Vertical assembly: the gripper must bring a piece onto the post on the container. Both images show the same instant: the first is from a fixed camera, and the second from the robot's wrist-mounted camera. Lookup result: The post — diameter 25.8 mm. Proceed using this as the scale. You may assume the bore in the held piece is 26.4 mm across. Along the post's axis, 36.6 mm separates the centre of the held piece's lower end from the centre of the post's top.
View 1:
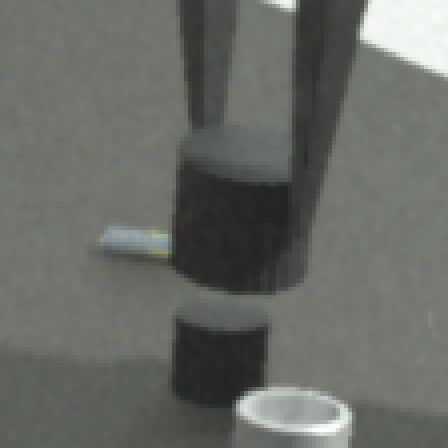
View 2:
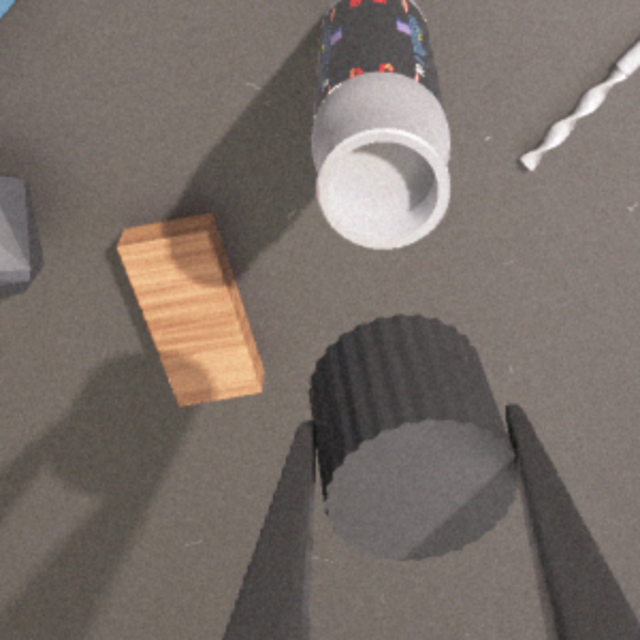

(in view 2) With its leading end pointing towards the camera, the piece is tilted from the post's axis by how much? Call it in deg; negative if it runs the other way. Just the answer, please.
3.0
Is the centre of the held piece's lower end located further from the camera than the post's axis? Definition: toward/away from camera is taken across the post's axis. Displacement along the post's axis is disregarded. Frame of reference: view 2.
yes
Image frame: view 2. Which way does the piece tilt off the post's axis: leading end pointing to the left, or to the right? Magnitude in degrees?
left, 6.9°
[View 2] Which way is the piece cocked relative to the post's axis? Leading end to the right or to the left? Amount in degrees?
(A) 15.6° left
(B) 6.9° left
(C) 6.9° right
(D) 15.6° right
B
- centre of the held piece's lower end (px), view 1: (238, 264)
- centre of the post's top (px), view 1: (294, 409)
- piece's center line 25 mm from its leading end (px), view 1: (249, 157)
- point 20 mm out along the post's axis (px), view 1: (300, 325)
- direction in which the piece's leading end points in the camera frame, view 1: [-0.15, 0.86, 0.48]
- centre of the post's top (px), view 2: (383, 192)
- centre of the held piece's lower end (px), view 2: (396, 385)
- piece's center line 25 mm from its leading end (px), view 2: (422, 489)
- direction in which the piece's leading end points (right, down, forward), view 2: [-0.18, -0.58, 0.79]
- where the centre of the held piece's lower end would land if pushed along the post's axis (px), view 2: (389, 275)
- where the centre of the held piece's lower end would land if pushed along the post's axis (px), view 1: (226, 422)
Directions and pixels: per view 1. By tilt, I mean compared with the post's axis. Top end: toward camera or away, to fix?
away
